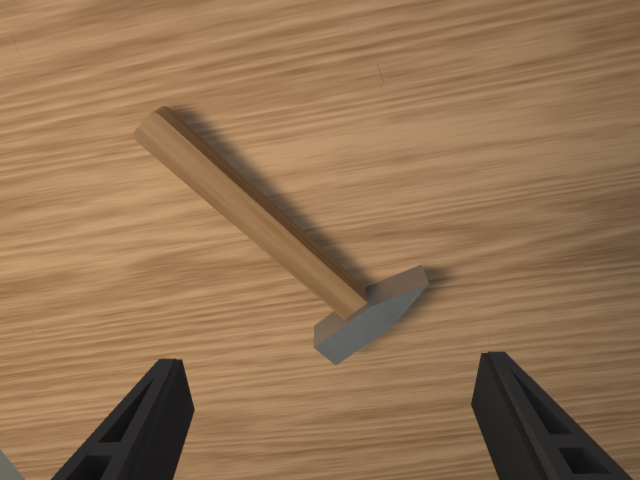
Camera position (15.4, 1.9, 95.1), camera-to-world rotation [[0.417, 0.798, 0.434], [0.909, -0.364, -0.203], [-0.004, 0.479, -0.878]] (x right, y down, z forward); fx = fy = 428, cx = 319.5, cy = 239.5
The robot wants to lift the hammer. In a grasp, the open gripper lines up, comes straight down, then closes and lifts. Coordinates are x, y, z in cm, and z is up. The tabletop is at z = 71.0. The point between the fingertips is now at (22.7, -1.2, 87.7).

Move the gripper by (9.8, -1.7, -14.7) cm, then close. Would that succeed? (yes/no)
yes

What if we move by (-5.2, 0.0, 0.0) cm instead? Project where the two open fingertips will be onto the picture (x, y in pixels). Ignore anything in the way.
(40, 208) and (404, 198)

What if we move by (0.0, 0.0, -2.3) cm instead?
(211, 322) and (449, 316)

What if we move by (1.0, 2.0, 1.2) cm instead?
(278, 429) and (597, 423)

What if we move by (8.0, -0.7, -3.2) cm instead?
(309, 459) and (486, 456)
